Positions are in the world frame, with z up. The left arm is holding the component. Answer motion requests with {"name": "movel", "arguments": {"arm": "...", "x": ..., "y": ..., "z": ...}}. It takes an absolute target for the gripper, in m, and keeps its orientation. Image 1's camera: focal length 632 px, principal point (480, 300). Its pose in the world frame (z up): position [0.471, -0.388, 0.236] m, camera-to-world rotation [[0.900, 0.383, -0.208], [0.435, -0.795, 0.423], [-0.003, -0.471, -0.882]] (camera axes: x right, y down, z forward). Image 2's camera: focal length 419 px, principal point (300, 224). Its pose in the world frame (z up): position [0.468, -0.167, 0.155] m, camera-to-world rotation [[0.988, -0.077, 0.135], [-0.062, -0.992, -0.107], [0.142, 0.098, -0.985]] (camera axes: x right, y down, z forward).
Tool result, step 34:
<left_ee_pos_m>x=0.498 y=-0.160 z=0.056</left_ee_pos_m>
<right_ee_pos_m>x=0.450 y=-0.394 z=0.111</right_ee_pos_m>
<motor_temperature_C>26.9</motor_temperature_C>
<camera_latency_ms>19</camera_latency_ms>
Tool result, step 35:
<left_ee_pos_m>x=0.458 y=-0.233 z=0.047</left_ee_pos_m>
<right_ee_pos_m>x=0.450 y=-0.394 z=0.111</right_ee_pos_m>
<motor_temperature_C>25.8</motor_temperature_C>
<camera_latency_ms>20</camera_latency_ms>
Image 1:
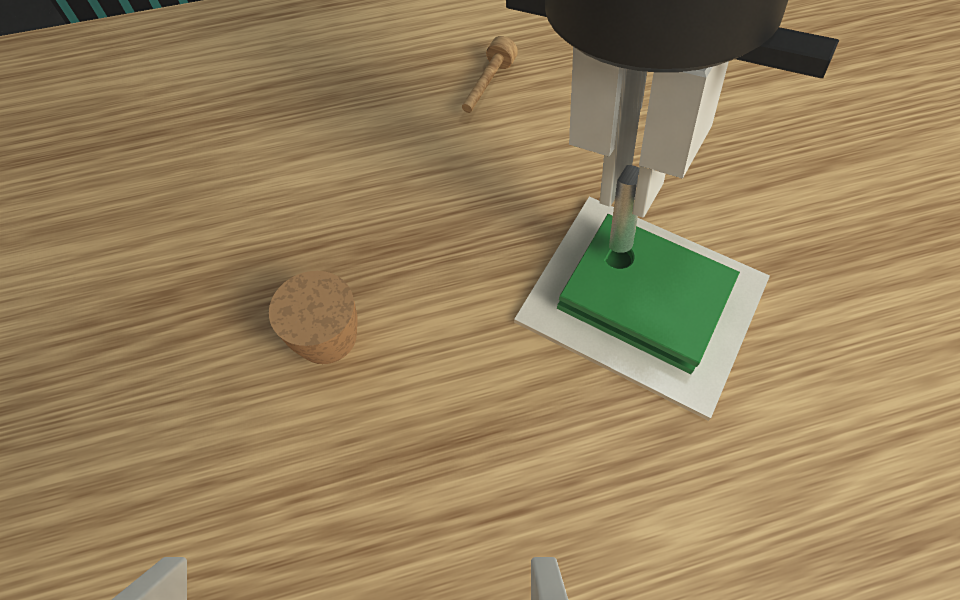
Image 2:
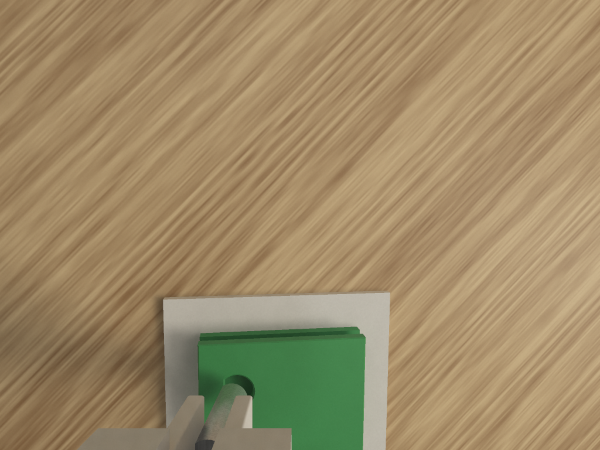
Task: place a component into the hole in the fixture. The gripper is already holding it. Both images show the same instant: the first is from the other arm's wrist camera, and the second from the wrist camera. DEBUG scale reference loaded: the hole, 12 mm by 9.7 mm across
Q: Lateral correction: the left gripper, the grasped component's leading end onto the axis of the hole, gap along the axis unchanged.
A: {"name": "movel", "arguments": {"arm": "left", "x": 0.459, "y": -0.234, "z": 0.047}}
